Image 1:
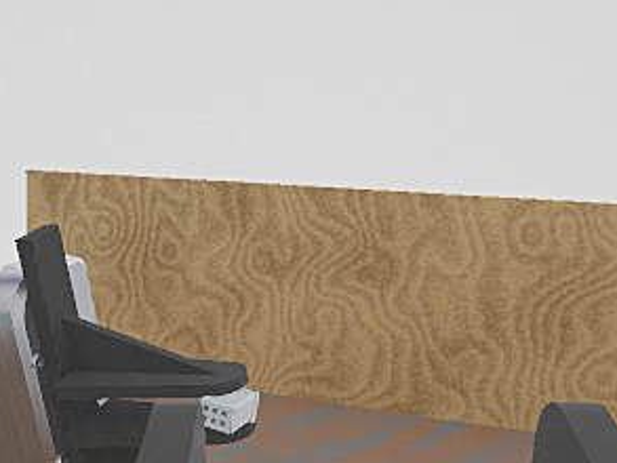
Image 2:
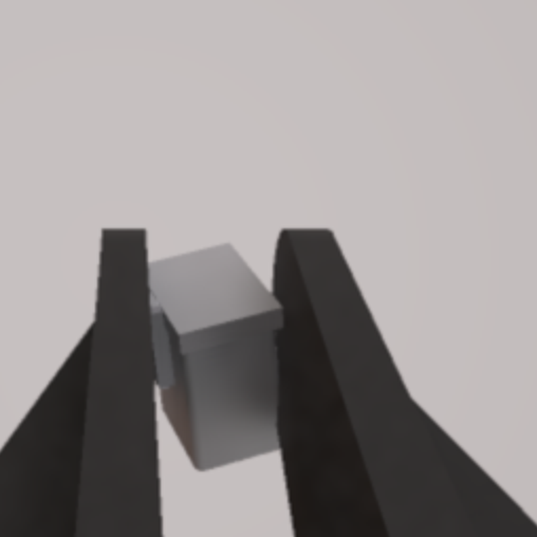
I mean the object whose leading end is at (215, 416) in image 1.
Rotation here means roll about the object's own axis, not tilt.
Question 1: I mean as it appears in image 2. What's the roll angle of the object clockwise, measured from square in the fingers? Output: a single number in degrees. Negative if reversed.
-16
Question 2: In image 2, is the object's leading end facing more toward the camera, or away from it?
Away
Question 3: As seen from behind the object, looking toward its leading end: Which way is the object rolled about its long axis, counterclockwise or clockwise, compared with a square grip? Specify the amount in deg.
16° counterclockwise
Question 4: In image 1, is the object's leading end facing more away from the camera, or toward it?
Toward
